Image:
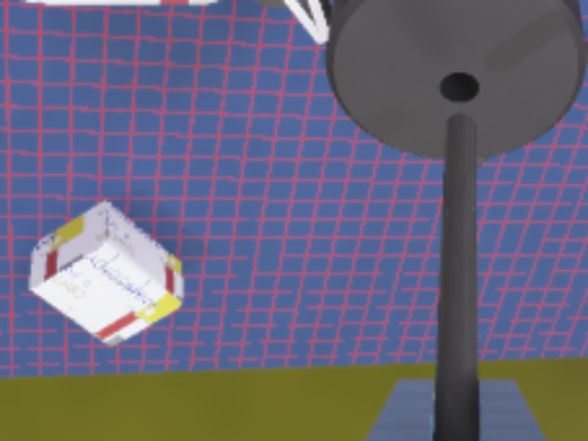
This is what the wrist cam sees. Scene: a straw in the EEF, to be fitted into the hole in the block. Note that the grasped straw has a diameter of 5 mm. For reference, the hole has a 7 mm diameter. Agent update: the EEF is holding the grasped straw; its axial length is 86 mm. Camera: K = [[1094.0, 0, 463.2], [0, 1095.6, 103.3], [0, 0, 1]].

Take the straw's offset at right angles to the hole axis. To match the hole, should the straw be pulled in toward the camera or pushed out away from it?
Pushed out
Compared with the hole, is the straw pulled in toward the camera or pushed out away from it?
Pulled in
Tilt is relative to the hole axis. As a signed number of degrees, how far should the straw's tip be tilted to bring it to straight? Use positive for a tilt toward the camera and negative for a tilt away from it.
+13°
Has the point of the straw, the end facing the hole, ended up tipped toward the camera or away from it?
Away from it
